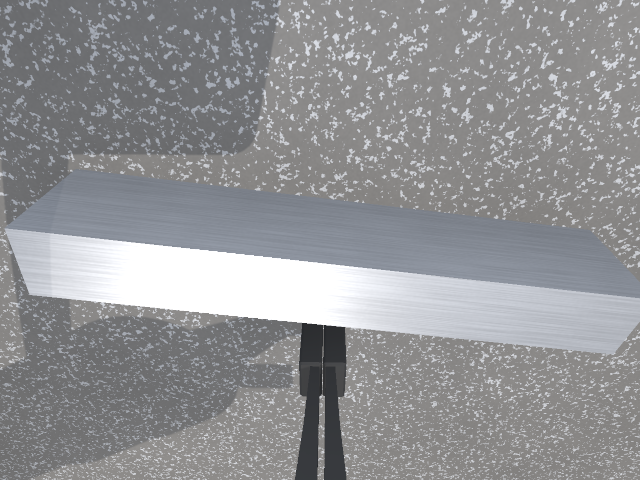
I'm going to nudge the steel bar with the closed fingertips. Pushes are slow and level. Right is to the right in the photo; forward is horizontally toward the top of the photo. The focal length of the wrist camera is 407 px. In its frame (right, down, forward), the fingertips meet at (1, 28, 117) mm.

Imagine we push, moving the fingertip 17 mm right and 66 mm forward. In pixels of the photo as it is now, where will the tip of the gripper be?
(412, 108)

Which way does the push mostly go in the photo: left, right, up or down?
up

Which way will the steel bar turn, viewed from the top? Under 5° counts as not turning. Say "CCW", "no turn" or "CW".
CCW

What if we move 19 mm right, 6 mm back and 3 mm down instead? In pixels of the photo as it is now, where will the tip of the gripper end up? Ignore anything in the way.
(384, 343)

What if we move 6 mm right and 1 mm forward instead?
(342, 335)
